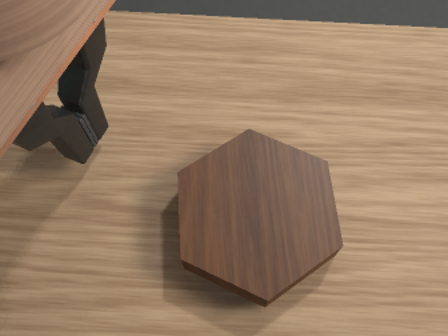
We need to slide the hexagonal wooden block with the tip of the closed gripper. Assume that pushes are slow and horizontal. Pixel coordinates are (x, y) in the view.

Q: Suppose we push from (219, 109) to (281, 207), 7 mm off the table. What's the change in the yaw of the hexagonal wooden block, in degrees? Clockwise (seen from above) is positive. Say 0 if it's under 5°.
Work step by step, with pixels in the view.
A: In the view, it goes mostly down.
The center of mass is at (256, 214).
The push's line passes right of the center of mass.
Pushing down, right of the center of mass, turns it clockwise.
Answer: 19
